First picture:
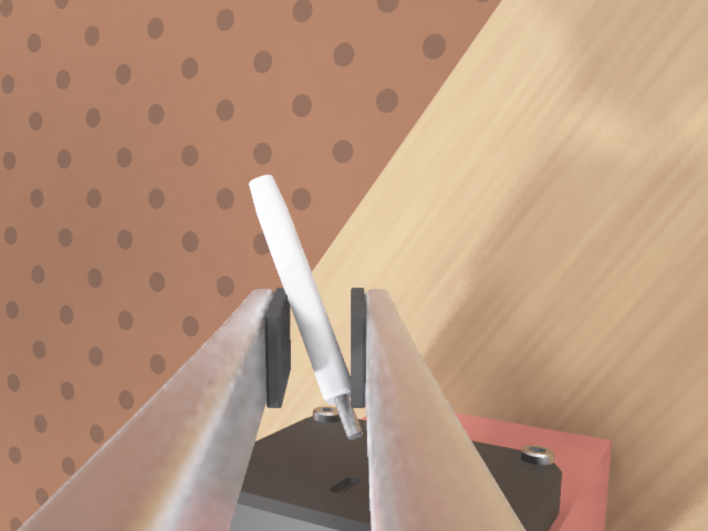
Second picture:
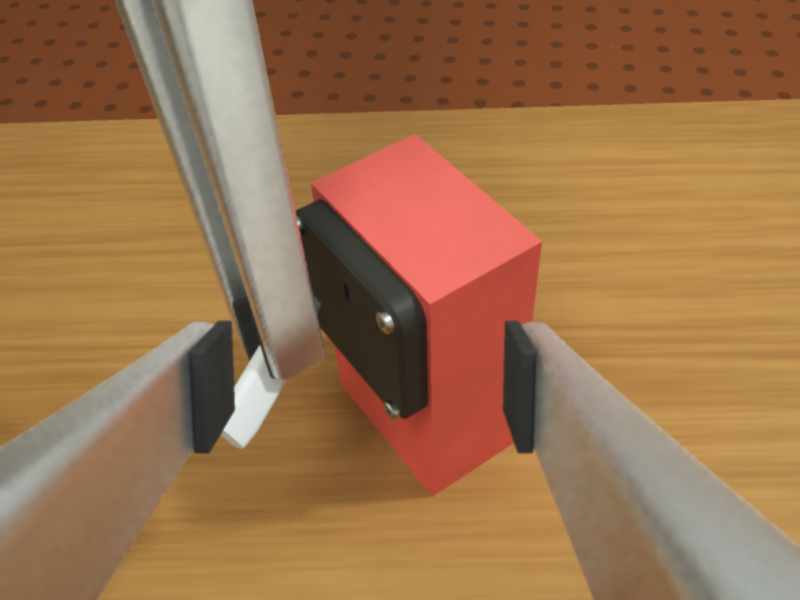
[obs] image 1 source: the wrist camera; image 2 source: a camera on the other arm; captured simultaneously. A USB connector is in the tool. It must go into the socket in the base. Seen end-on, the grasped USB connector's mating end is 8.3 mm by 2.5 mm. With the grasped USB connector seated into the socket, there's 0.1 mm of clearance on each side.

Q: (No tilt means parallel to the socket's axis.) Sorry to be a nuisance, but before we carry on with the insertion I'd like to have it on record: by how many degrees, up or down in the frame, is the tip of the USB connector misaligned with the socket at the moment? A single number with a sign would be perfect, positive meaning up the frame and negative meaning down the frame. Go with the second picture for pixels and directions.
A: +28.4°
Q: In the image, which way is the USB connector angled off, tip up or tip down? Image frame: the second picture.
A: Tip up
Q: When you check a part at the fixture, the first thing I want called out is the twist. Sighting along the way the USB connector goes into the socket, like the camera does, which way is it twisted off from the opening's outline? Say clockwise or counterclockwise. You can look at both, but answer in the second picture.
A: counterclockwise
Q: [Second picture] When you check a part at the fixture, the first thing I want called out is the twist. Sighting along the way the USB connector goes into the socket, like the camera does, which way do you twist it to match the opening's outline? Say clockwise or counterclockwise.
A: clockwise
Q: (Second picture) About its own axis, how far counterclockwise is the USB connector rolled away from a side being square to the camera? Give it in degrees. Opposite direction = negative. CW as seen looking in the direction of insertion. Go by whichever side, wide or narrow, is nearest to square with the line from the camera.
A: -35.5
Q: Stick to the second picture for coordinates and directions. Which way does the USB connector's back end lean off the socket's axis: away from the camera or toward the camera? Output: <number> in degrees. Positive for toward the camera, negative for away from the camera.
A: 14.5
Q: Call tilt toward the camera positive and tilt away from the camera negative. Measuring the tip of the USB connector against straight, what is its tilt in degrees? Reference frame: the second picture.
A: -14.5°
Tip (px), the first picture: (355, 436)
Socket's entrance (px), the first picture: (344, 484)
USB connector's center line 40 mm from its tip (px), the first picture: (278, 226)
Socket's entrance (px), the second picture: (347, 293)
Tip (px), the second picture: (312, 296)
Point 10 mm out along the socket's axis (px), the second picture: (318, 309)
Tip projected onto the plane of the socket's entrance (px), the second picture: (340, 281)
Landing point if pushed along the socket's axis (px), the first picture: (352, 493)
